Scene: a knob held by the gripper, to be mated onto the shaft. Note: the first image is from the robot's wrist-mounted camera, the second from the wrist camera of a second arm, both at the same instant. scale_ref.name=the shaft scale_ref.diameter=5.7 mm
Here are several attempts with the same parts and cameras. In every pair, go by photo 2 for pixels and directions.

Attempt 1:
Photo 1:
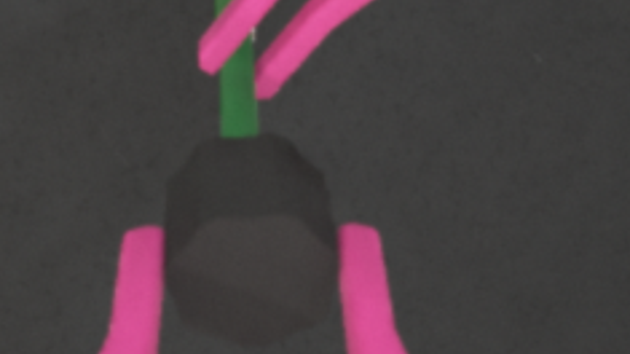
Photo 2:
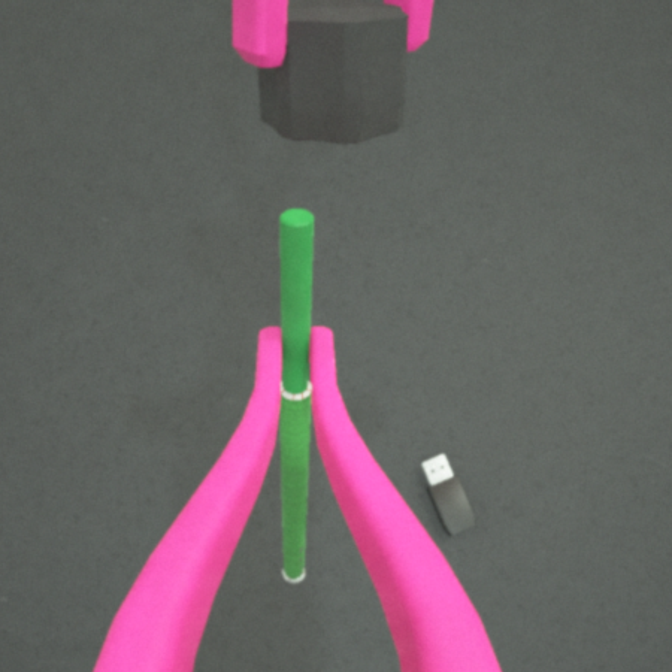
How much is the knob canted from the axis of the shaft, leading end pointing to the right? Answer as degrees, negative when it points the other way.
2
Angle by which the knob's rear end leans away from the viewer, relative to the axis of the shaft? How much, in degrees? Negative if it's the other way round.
0
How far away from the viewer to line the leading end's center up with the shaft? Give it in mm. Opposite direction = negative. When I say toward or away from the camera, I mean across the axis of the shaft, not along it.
7

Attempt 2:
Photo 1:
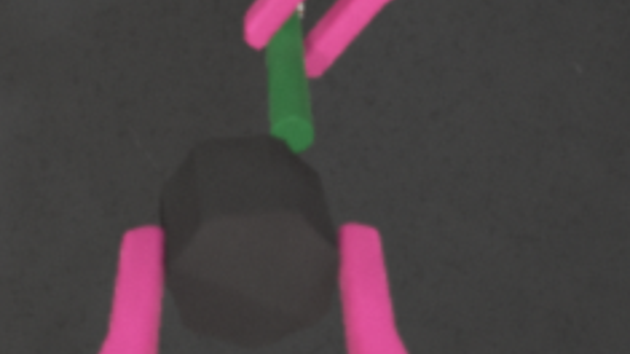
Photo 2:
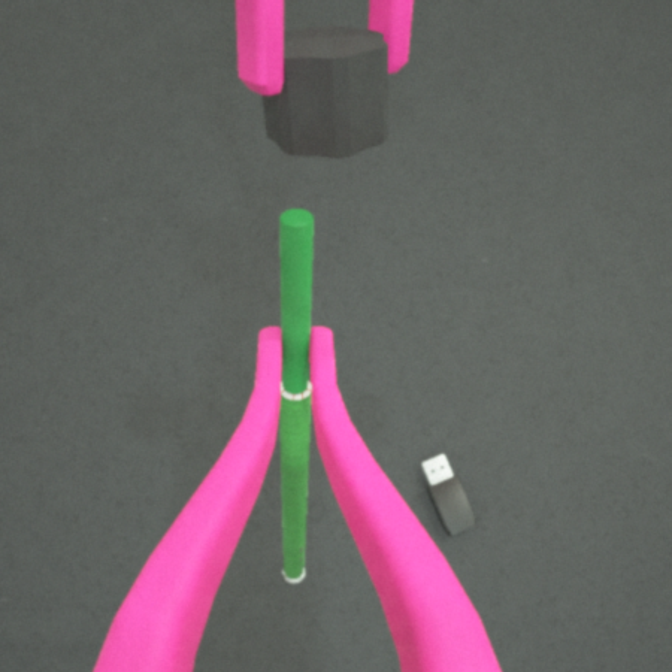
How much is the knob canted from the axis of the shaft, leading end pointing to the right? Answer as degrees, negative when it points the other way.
5
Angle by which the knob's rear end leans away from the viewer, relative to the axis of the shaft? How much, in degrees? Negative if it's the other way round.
-2
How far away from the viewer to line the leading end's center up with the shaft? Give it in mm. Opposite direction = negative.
-5

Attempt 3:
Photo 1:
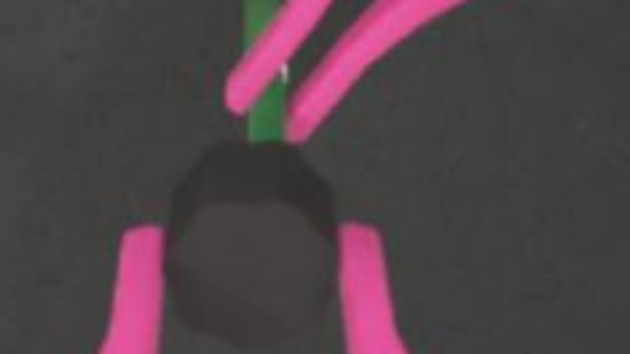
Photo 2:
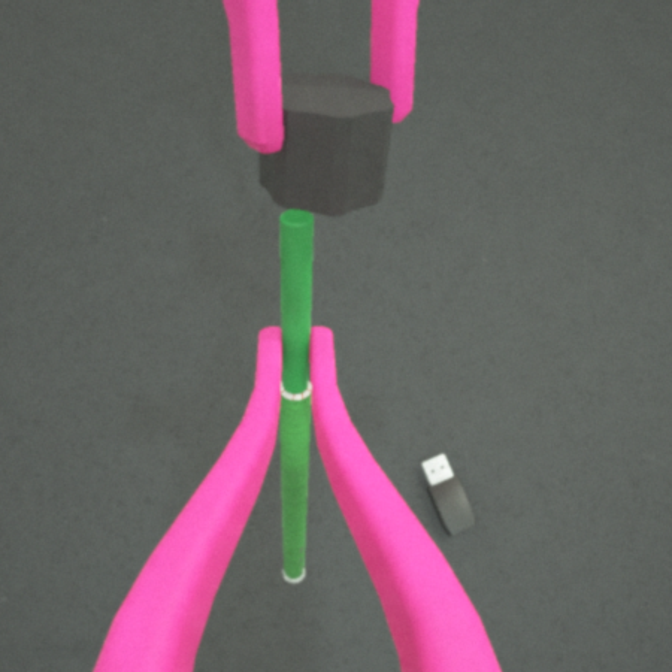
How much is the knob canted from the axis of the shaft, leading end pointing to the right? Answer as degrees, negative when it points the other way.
-2
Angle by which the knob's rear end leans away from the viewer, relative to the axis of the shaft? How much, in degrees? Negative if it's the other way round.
-1
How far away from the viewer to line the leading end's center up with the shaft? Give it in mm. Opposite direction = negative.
1

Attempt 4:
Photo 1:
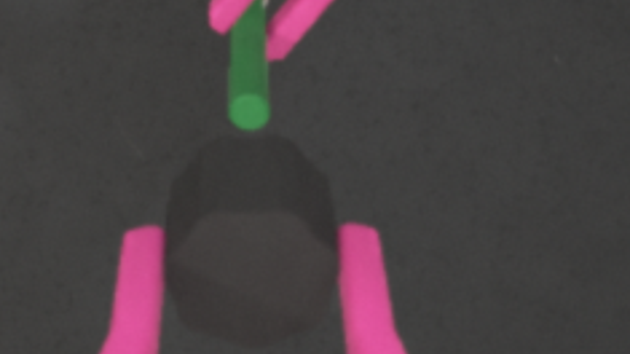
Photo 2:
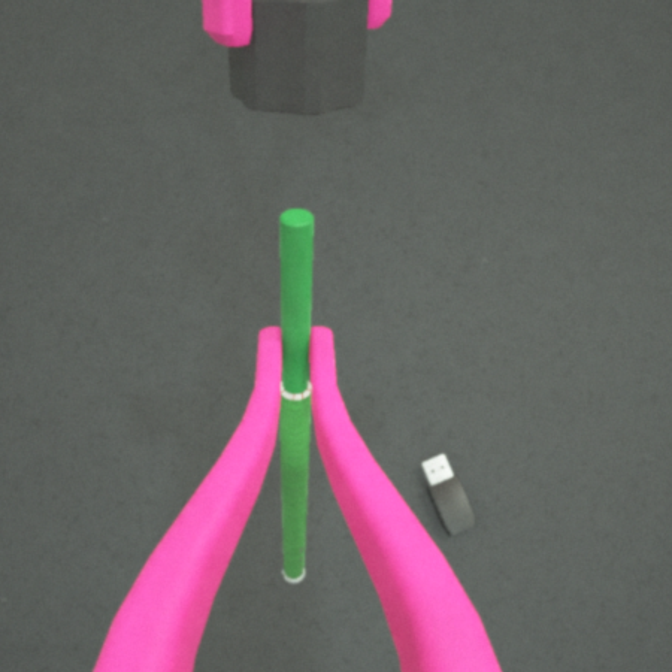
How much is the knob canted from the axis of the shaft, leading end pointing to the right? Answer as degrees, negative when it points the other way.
0
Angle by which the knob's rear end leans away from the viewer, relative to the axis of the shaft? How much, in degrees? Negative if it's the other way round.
0
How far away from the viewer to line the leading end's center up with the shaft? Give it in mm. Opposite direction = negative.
0

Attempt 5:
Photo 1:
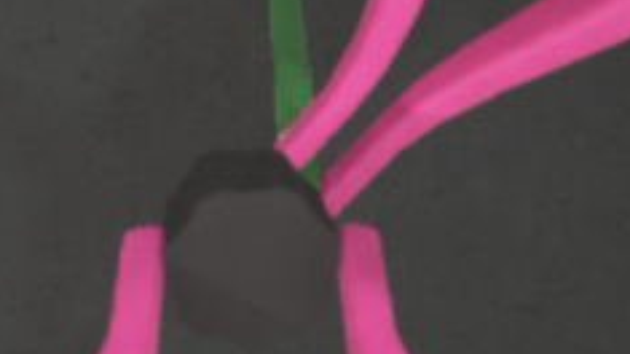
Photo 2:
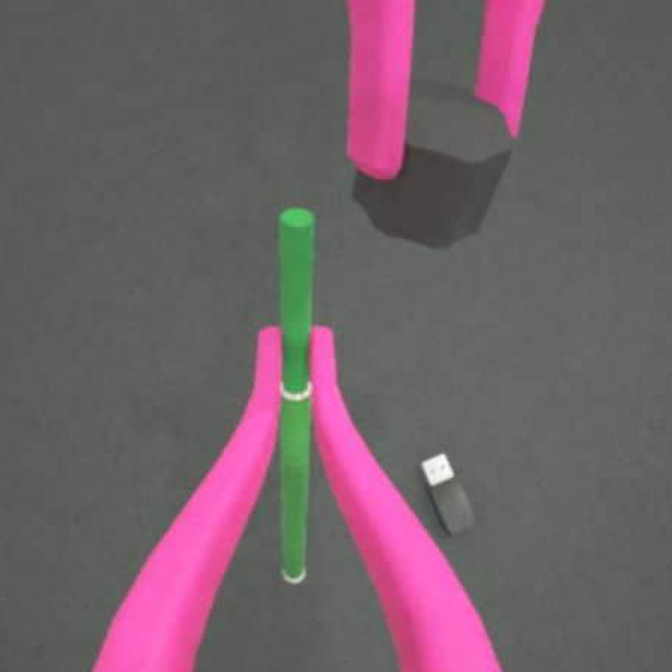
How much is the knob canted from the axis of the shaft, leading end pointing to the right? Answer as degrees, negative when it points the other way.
-6
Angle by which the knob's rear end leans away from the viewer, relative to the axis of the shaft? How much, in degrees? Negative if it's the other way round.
-12
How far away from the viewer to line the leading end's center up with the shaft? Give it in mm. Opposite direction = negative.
7

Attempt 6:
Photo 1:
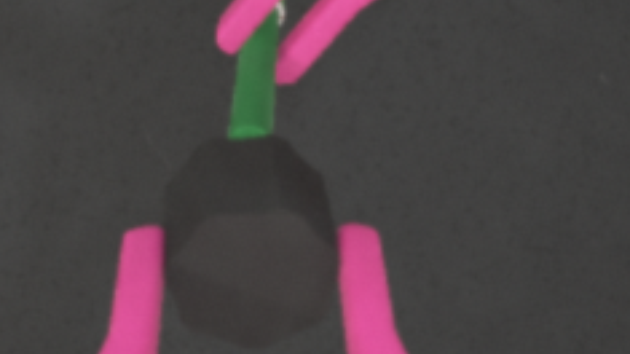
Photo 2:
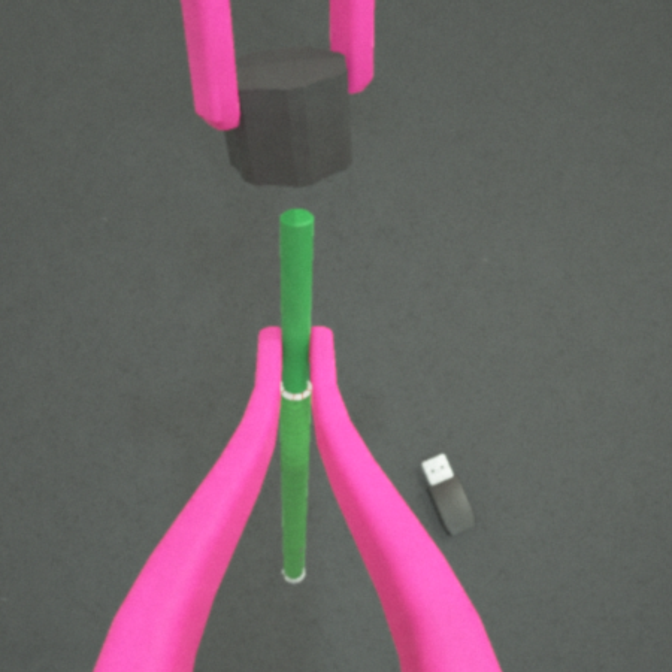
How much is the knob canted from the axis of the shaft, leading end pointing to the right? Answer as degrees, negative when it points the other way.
6
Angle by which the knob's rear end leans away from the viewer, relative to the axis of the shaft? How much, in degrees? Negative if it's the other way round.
-4
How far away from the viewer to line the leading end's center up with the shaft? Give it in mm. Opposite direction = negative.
-1
